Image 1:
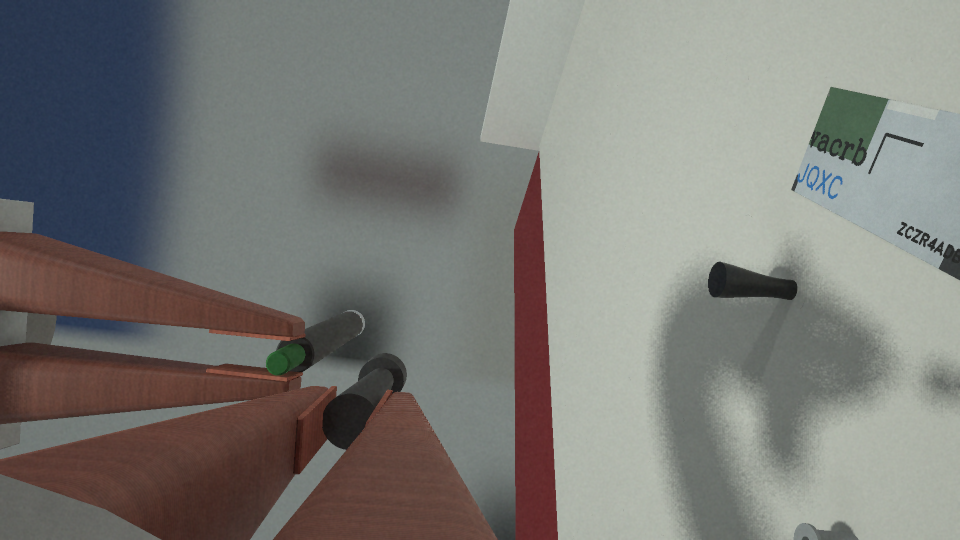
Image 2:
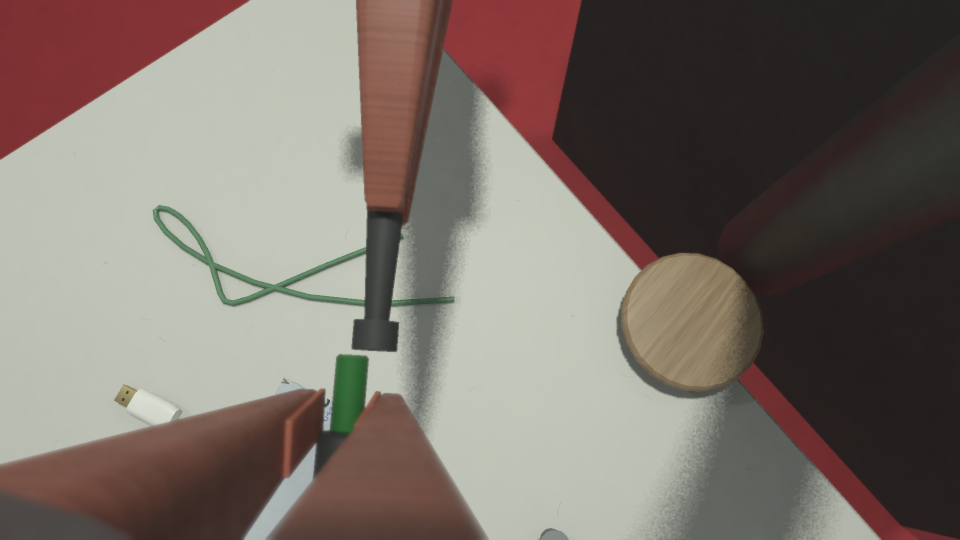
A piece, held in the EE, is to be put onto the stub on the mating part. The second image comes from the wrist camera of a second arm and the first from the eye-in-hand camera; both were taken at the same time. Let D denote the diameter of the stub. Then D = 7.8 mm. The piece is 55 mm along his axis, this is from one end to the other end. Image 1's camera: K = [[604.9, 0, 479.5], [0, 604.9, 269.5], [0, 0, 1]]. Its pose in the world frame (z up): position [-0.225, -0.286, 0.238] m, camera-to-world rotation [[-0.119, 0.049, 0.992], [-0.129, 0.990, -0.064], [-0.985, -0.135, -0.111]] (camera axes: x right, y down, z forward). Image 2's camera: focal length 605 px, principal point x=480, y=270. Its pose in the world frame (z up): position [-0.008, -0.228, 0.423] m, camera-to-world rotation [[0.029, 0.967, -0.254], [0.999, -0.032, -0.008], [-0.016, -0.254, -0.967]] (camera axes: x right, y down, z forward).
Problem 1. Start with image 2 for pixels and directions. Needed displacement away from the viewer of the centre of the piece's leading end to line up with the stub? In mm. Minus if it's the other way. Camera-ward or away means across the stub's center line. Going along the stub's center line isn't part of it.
-34.0

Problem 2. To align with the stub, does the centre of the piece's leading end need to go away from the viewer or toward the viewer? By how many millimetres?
34.0 mm toward

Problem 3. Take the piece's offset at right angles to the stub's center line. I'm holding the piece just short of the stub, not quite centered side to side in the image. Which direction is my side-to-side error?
Rightward.

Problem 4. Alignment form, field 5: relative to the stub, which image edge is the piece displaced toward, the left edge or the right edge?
Right edge
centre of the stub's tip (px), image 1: x=277, y=363
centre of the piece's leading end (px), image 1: x=385, y=374
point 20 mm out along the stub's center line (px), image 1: x=254, y=376
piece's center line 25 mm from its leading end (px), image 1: x=372, y=392
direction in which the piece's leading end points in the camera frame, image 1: [-0.01, -0.02, 1.00]
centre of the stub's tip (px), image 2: x=352, y=354
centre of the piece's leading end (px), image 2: x=374, y=350
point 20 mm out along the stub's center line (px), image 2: x=359, y=274
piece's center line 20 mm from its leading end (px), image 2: x=379, y=284
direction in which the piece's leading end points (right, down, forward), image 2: [-0.05, 0.99, -0.16]
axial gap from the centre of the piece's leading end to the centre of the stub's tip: 1.9 mm
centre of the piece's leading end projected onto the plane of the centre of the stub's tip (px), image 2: x=373, y=357
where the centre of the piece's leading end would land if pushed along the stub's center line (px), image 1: x=386, y=373
